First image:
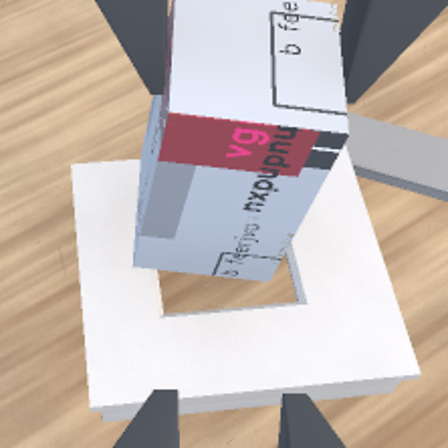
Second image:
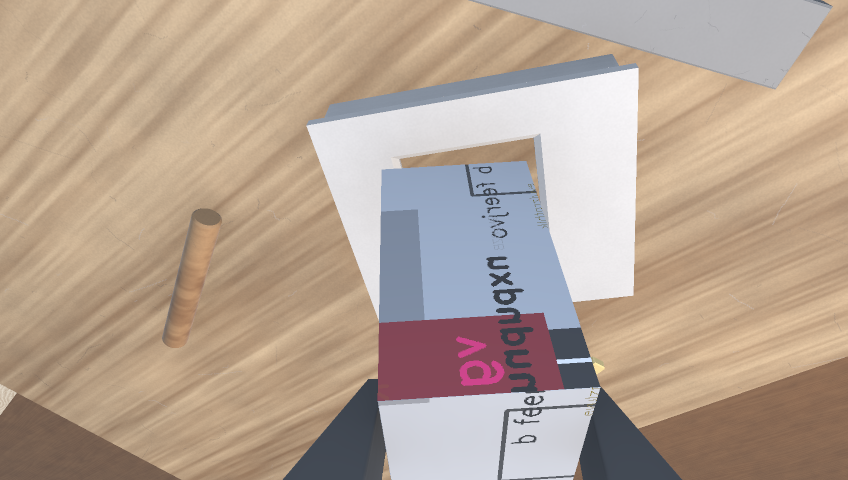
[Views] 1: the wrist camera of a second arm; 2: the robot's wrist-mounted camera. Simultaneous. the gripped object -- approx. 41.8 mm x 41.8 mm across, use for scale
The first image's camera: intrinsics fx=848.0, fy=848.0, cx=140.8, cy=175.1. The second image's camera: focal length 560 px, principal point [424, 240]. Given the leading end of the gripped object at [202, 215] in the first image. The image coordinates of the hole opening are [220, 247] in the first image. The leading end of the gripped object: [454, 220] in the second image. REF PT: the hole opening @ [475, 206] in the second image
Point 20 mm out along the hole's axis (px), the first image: [226, 212]
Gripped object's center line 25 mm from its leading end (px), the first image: [217, 171]
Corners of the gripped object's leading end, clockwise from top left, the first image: [141, 153], [266, 168], [269, 282], [132, 267]
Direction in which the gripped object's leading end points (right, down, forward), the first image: [-0.11, 0.54, 0.83]
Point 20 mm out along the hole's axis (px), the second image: [476, 244]
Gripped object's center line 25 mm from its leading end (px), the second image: [462, 277]
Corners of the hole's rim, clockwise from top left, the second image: [398, 161], [534, 140], [545, 247], [426, 262]
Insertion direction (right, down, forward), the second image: [0.06, -0.62, 0.78]
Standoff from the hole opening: 12.5 mm
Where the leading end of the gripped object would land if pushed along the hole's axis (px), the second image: [454, 198]
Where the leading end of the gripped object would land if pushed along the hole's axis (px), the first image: [199, 236]

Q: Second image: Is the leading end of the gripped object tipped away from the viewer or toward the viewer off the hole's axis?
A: Toward

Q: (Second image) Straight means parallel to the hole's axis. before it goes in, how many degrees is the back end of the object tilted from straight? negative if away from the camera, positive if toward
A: -3.5°

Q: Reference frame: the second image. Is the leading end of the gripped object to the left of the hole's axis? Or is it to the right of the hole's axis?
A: Left

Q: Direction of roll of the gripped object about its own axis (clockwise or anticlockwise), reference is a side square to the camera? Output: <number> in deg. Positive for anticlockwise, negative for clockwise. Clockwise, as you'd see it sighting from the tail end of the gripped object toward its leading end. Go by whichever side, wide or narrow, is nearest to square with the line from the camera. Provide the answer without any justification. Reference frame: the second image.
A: -5.8

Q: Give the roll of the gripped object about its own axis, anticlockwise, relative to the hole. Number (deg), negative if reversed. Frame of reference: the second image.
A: -9.7

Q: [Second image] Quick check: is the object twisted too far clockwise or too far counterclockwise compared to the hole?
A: clockwise

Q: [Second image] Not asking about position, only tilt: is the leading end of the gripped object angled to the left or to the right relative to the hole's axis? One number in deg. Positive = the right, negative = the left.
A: -5.7

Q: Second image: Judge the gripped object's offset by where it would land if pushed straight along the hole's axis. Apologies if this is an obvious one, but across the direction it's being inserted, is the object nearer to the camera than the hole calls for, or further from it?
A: nearer

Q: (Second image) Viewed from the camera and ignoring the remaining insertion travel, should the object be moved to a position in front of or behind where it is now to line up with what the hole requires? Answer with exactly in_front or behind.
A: behind

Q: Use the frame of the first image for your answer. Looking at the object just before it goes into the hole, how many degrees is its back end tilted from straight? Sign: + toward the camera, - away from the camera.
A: +2.8°

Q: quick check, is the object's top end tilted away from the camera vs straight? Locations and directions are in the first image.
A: no
